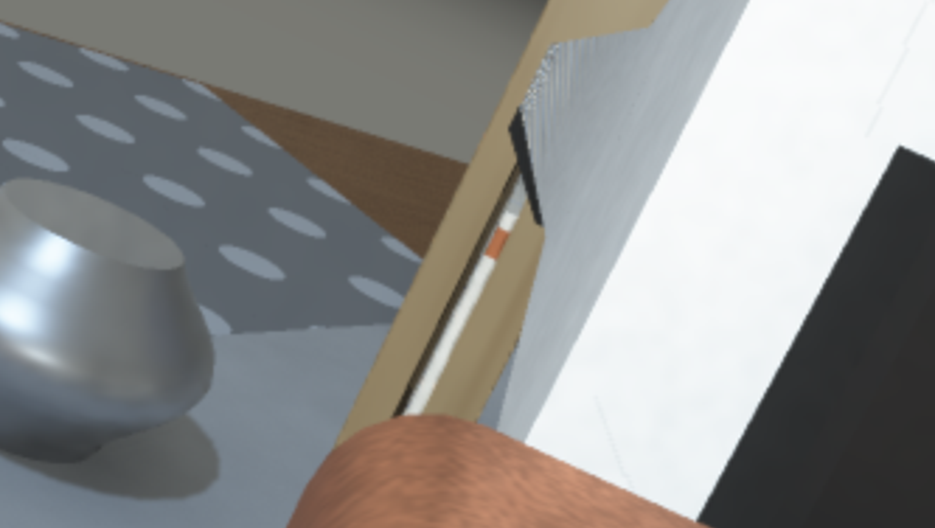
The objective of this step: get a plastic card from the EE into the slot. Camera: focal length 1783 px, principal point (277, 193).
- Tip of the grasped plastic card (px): (460, 306)
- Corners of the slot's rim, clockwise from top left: (561, 69), (577, 76), (390, 457), (375, 450)
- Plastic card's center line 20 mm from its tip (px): (441, 345)
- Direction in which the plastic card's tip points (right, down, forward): [0.20, -0.15, 0.97]
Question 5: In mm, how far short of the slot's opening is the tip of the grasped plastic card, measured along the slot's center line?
Unclear when looking along the axis: about 13 to 37 mm. A side view would help.
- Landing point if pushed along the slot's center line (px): (478, 270)
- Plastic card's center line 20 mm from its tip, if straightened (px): (440, 345)
